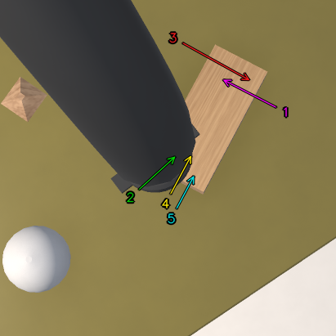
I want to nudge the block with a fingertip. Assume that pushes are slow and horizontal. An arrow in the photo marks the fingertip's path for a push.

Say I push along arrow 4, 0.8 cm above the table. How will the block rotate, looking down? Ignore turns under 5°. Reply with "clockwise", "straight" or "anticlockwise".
straight

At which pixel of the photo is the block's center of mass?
[209, 120]

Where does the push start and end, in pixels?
From [170, 193] to [190, 156]
